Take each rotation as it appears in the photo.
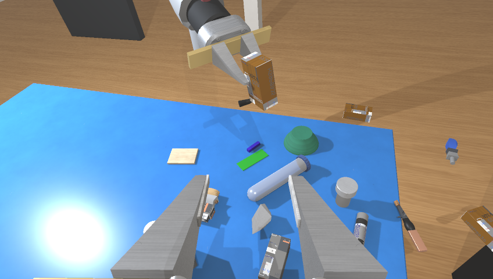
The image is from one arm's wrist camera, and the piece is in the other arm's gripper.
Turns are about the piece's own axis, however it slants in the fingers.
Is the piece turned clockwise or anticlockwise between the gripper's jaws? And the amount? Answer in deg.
5° anticlockwise
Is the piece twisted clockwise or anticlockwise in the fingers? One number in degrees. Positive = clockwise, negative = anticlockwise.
-5
